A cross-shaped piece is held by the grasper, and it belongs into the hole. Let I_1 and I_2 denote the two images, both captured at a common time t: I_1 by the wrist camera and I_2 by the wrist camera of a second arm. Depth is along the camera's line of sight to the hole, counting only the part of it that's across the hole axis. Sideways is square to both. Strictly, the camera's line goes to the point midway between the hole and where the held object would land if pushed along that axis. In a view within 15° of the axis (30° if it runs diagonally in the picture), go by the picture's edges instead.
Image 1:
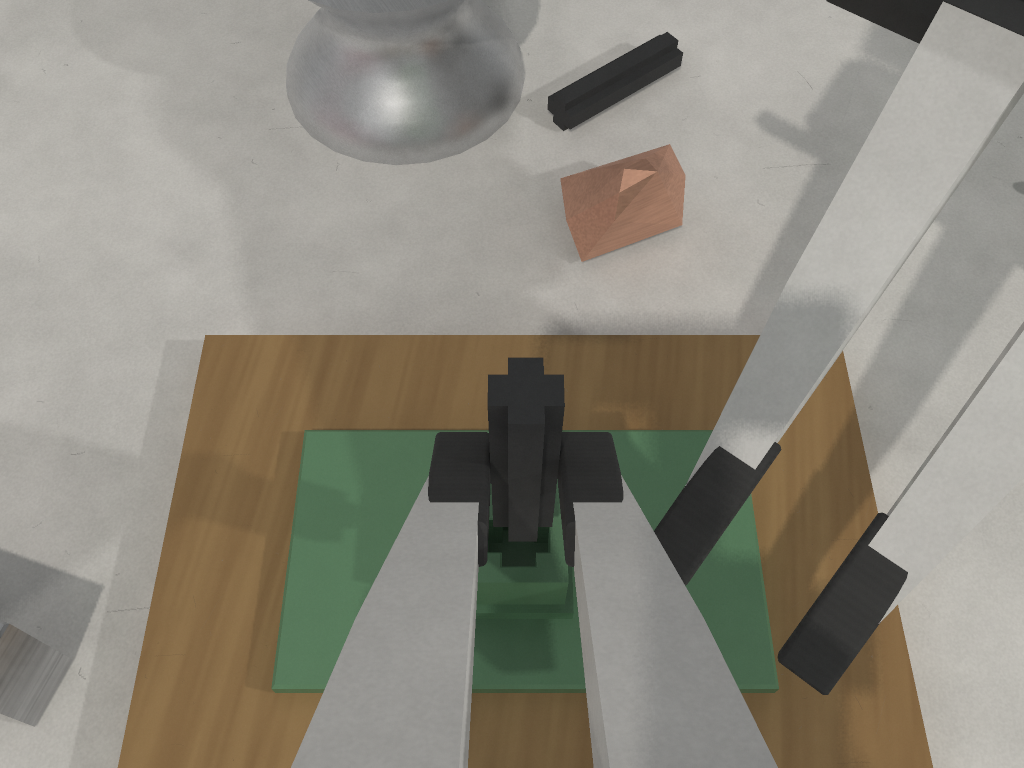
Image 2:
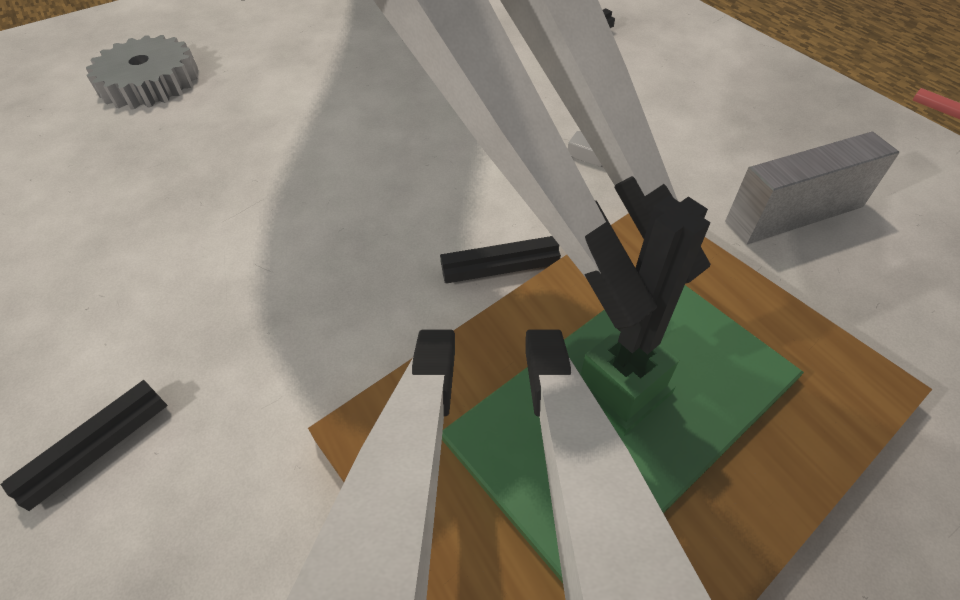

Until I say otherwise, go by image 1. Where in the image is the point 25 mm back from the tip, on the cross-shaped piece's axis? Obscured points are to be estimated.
(524, 461)

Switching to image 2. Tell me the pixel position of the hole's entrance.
(632, 357)

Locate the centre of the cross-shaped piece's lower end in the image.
(638, 336)

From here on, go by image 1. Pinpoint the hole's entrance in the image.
(518, 535)

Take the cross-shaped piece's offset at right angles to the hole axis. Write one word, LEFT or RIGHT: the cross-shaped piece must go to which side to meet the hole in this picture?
LEFT

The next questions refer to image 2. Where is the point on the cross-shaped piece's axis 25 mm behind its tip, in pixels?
(656, 284)

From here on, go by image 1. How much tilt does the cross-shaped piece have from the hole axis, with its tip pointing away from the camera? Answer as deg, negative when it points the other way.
0

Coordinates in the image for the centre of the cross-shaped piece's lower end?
(522, 513)

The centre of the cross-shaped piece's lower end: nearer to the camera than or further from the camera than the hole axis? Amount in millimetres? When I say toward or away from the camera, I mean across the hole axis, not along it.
0.1 mm further

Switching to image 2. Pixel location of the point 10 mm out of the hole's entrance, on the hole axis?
(638, 339)

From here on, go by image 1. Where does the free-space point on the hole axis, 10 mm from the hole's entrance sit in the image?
(519, 518)

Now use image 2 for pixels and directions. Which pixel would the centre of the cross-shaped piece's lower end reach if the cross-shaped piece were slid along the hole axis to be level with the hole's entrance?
(630, 358)

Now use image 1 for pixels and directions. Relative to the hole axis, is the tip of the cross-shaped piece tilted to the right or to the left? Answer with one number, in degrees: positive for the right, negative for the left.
0

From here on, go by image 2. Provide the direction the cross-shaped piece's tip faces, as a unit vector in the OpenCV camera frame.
[0.01, 0.61, 0.79]

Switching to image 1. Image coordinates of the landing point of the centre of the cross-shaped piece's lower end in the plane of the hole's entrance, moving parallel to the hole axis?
(522, 535)
